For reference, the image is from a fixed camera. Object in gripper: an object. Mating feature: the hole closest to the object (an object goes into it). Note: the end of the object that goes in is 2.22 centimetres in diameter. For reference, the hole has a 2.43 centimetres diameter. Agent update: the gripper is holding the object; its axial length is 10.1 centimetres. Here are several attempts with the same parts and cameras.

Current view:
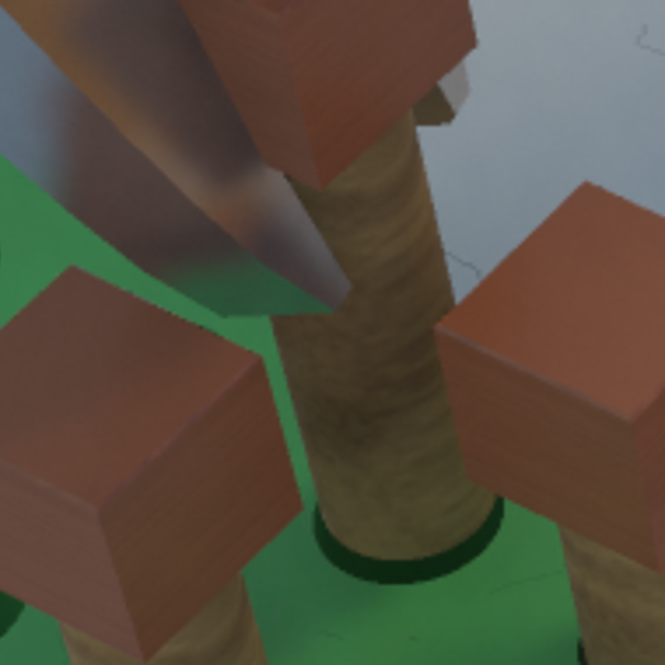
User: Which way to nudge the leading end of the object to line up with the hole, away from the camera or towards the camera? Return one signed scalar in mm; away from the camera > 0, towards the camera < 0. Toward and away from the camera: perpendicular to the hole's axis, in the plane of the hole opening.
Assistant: -1
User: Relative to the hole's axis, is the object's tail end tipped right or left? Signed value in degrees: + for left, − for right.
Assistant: 0
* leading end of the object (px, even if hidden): [411, 505]
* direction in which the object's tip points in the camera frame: [-0.01, 0.61, 0.79]

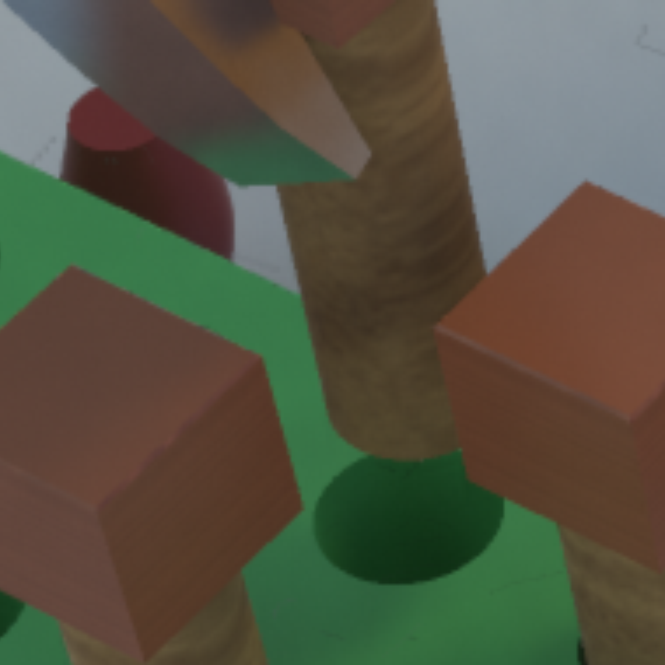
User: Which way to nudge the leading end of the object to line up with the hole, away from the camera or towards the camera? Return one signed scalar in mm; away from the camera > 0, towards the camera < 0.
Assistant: 3
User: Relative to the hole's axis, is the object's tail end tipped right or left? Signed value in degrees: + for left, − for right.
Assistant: -1
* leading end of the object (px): [419, 408]
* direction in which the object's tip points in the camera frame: [-0.02, 0.64, 0.77]

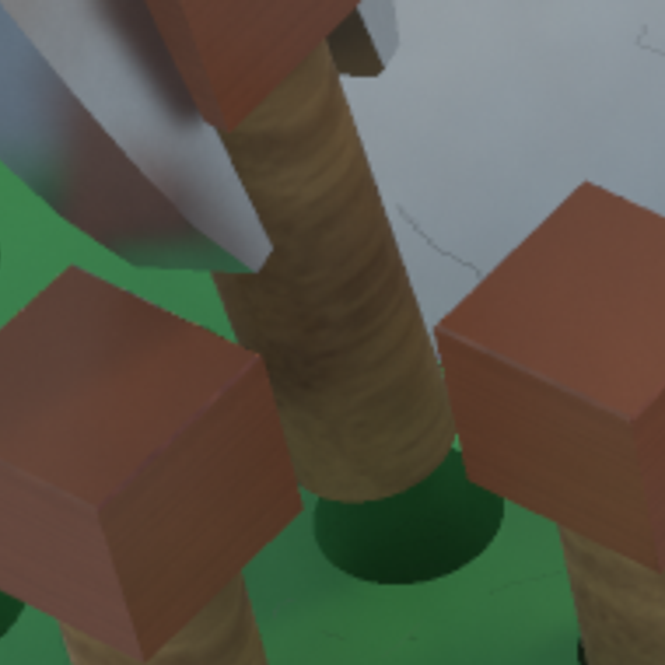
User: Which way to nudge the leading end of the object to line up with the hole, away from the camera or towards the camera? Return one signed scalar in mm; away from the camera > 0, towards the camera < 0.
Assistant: -4
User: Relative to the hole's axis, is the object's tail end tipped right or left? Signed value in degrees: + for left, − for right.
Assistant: 4
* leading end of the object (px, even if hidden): [373, 446]
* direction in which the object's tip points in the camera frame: [0.06, 0.59, 0.80]

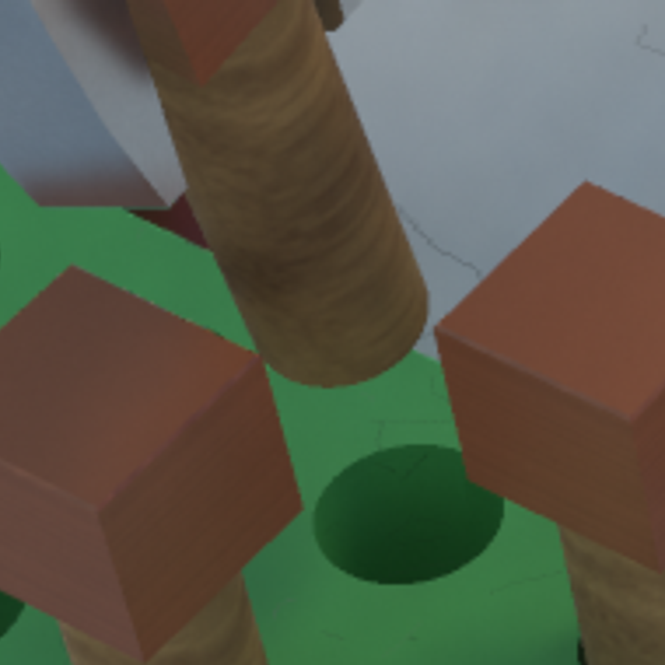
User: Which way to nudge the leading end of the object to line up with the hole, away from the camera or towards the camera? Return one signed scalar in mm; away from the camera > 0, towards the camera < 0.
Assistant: -7
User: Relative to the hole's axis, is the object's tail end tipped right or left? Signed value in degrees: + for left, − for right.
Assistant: 5
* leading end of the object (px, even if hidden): [343, 321]
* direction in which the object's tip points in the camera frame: [0.03, 0.46, 0.89]

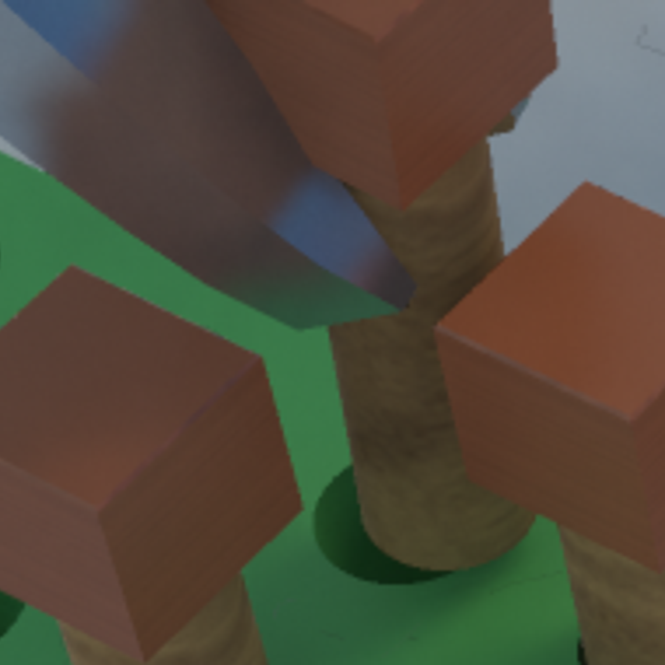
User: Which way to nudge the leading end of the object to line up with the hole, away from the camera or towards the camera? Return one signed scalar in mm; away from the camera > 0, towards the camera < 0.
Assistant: 4
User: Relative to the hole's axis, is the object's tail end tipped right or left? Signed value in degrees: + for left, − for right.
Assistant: -3
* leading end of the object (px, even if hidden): [452, 514]
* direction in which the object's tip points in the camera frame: [-0.06, 0.60, 0.80]
